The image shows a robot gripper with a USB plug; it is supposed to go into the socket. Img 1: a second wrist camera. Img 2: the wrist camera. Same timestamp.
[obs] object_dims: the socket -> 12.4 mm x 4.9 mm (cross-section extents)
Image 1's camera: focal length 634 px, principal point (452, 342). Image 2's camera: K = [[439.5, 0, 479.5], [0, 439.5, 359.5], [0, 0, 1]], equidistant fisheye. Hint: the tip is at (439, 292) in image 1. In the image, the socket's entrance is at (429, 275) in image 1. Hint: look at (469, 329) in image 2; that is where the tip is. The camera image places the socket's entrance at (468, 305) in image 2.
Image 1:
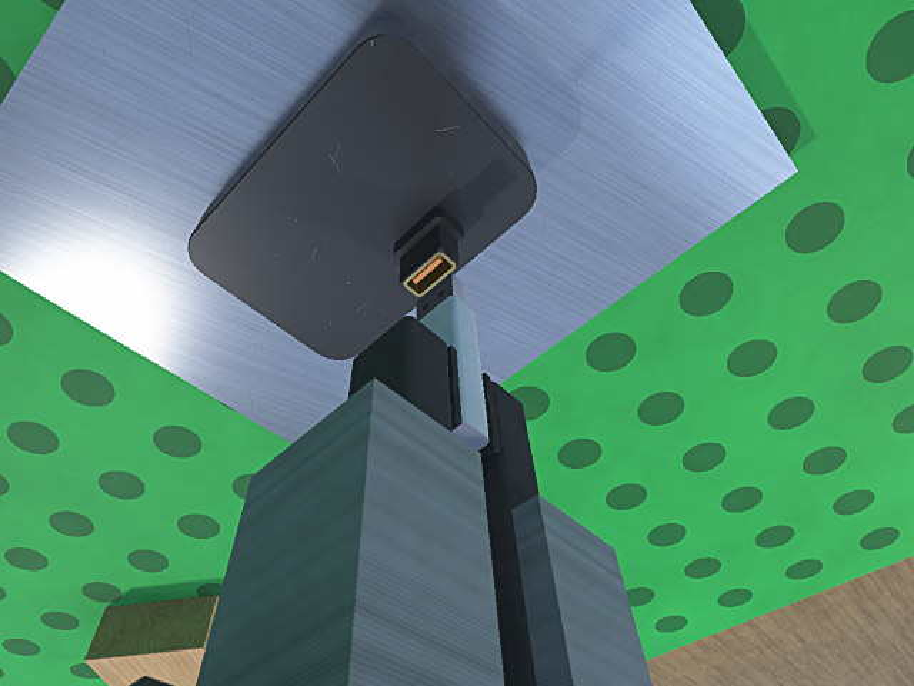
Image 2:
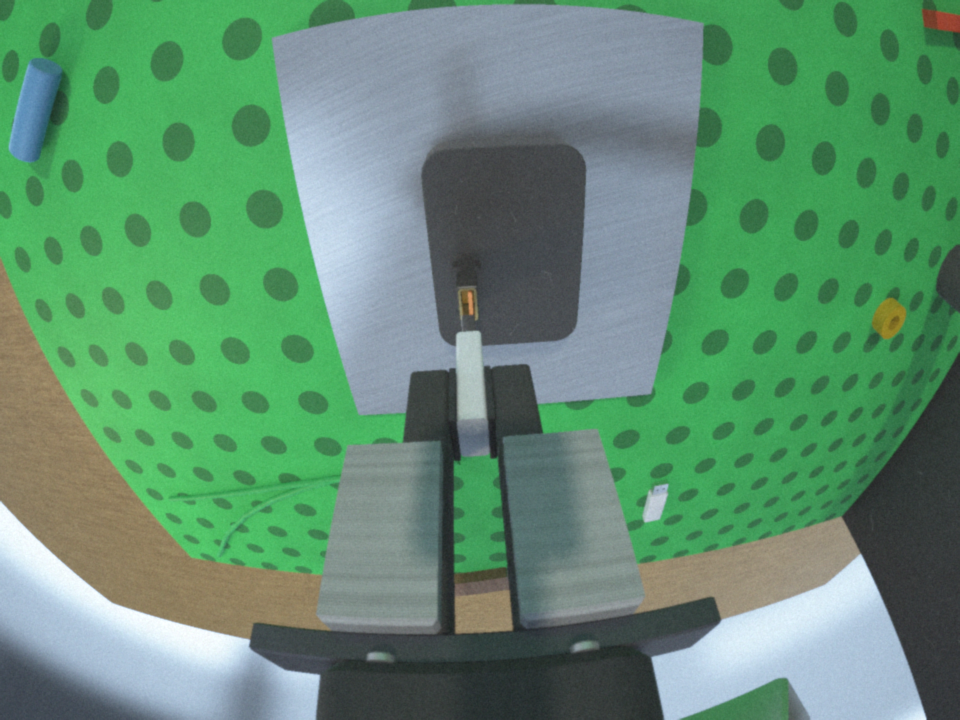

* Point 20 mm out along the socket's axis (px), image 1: (430, 320)
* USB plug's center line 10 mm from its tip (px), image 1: (440, 316)
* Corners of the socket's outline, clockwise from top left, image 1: (405, 283), (440, 254), (453, 266), (419, 294)
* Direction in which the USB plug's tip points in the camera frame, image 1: [-0.04, -0.61, 0.79]
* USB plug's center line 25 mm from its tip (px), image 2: (471, 374)
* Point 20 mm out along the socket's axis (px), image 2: (469, 335)
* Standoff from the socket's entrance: 11.5 mm
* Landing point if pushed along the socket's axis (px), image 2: (468, 312)
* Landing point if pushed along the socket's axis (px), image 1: (438, 268)
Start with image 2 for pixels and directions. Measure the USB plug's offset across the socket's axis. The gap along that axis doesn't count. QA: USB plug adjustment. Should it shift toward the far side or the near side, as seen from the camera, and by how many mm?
Near side, 3.1 mm
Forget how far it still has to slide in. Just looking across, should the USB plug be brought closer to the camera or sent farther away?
closer
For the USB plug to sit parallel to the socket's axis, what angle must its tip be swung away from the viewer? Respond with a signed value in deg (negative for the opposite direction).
0.0
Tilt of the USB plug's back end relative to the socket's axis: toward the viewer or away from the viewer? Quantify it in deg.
0.0 degrees
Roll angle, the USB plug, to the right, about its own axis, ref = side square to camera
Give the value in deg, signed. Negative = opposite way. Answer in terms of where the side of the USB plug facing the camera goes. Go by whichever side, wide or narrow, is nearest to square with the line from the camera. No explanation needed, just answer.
-1.9
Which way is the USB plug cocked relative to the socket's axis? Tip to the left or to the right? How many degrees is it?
0.0 degrees
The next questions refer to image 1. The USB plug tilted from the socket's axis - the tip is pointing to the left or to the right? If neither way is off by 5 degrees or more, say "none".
none
